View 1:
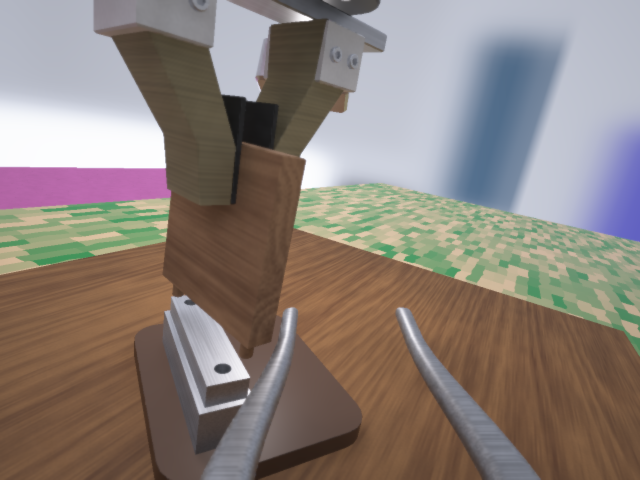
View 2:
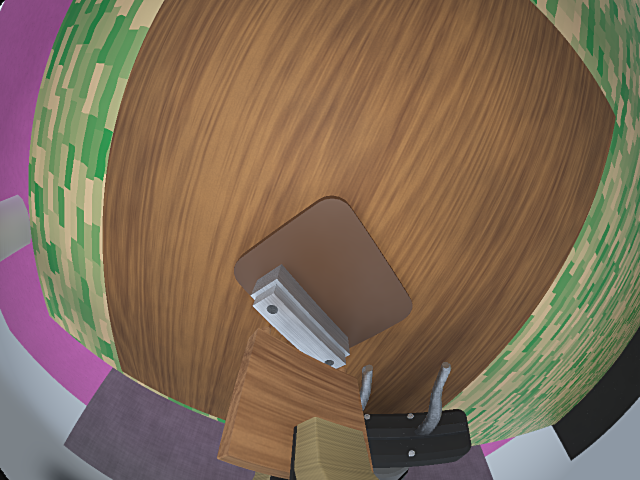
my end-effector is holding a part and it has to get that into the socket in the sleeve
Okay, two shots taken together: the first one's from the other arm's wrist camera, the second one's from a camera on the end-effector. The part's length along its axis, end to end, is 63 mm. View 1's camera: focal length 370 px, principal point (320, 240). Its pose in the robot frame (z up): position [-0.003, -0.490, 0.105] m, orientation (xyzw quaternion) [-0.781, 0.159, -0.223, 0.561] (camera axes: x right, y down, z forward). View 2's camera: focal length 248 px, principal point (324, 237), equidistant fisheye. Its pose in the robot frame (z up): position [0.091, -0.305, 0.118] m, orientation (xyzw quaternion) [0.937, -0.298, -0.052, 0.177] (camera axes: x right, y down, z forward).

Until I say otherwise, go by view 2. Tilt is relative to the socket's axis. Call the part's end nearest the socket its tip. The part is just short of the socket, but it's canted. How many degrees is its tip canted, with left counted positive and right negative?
+2°
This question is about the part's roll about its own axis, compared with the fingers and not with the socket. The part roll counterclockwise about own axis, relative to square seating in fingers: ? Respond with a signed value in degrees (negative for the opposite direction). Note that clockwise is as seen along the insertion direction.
1
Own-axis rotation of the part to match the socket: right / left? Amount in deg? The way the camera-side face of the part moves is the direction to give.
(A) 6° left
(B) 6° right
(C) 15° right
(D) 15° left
C
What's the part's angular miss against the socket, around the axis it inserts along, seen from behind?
15 degrees counterclockwise
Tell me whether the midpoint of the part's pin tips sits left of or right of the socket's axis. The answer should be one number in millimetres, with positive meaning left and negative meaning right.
-2
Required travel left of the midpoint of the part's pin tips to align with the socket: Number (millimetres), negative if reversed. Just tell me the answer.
2
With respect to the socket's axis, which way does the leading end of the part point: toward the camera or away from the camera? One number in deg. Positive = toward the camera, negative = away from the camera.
-1
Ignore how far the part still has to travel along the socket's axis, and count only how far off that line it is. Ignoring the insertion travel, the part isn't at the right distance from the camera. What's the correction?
Bring it closer to the camera.
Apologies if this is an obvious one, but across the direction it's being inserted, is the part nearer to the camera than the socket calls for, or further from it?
further
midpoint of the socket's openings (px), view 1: (204, 330)
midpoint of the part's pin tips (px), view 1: (207, 322)
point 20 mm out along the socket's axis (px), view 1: (209, 280)
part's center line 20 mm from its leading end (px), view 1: (215, 269)
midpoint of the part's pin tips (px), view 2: (306, 351)
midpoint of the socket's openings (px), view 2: (302, 339)
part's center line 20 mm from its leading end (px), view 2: (305, 383)
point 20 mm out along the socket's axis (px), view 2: (300, 370)
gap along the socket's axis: 5 mm
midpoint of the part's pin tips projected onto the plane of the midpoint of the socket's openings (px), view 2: (307, 343)
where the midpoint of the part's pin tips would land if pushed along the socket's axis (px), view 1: (206, 336)
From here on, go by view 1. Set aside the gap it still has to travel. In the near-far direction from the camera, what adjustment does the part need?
Move it farther from the camera.
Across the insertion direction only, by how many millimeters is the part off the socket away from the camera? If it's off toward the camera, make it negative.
-3 mm
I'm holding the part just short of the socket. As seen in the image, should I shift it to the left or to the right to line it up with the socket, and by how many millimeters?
To the left, 1 mm
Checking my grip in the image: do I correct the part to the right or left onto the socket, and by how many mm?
Left, 1 mm
